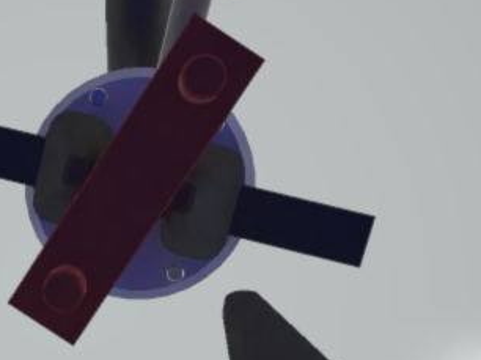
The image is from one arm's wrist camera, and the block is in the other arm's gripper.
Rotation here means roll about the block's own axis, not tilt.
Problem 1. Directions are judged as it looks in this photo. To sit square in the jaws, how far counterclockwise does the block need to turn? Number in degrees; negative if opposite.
19.4

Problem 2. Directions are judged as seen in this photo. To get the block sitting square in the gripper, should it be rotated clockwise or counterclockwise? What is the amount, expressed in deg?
counterclockwise, 19.4 deg

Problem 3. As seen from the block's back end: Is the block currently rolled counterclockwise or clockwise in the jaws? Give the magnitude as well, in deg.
counterclockwise, 19.4 deg

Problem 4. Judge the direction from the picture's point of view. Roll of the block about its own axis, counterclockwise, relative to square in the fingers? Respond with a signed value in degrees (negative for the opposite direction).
-19.4
